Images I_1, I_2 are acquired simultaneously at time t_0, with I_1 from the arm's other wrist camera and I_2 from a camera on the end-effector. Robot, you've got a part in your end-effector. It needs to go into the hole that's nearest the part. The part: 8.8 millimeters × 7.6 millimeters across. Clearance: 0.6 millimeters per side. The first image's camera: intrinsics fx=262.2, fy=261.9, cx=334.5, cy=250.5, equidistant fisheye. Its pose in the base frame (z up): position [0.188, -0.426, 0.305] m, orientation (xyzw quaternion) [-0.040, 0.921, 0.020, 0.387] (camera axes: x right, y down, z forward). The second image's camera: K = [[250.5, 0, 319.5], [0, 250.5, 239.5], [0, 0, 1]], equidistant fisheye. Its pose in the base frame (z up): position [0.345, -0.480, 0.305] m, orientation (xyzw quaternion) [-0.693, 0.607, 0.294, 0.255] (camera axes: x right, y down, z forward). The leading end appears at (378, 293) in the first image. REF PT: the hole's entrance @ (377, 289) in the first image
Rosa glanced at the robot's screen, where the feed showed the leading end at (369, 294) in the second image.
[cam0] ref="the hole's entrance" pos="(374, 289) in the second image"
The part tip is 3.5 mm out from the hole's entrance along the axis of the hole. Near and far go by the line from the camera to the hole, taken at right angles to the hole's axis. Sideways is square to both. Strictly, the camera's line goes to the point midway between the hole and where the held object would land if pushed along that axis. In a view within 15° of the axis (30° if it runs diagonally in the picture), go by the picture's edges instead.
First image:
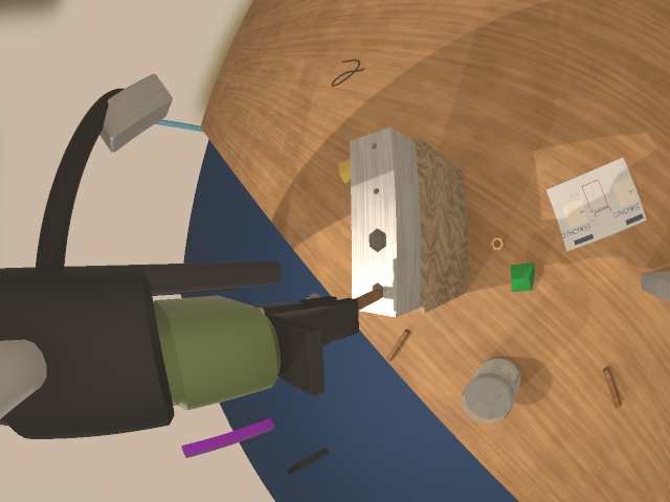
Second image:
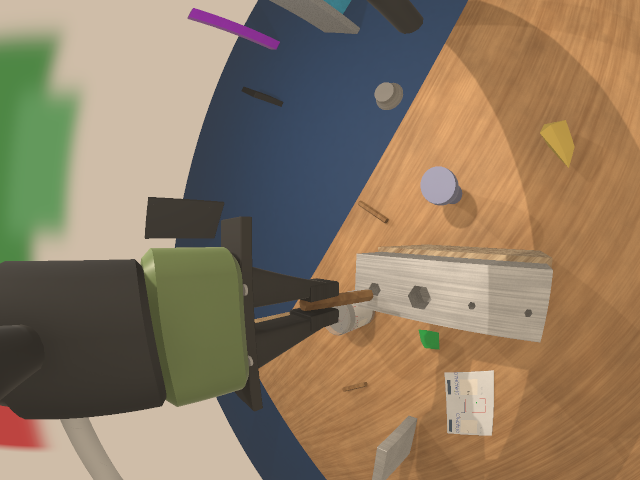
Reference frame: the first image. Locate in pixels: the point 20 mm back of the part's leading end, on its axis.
(360, 302)
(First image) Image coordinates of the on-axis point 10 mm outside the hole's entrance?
(369, 291)
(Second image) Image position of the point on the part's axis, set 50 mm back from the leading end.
(310, 303)
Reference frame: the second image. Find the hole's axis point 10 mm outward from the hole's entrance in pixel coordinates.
(366, 291)
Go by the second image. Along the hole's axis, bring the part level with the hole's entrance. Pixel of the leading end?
(372, 294)
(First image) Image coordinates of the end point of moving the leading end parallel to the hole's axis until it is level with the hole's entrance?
(381, 292)
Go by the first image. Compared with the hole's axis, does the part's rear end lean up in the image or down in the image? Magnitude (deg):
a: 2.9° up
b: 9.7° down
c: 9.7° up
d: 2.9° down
b
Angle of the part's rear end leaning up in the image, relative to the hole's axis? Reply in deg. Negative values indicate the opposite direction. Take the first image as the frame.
-9.7
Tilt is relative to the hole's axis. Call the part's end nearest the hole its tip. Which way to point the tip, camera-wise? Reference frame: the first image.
Away from the camera.
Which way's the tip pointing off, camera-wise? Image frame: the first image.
Toward the camera.
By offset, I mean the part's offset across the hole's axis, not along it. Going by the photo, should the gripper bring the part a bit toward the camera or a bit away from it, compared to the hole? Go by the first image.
A bit away from the camera, 3.1 mm.
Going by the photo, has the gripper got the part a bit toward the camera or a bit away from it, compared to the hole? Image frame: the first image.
A bit toward the camera, 3.1 mm.
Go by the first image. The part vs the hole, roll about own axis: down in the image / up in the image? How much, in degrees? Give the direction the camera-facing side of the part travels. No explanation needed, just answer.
Up, 2.3°
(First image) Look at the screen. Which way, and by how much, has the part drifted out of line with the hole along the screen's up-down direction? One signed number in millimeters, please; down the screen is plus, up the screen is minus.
+2.7 mm
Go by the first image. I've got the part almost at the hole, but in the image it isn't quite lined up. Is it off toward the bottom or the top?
bottom
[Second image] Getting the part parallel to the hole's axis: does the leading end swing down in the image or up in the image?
Up
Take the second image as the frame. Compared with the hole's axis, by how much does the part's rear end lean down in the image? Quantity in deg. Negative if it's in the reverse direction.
-5.5
